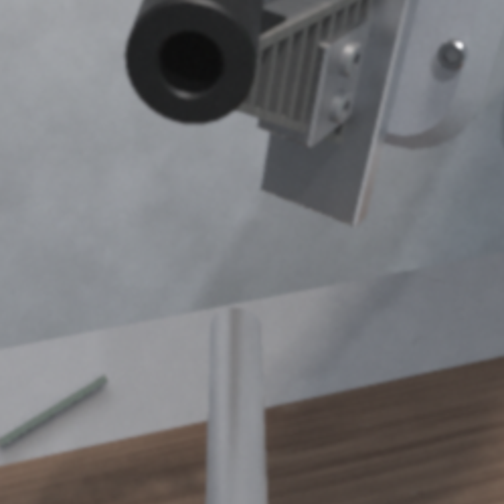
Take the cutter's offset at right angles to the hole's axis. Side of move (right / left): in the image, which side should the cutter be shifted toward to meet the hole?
Left
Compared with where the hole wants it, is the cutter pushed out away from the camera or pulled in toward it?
Pushed out
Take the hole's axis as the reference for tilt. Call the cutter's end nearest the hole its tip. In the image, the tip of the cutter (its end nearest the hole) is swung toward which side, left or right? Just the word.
left
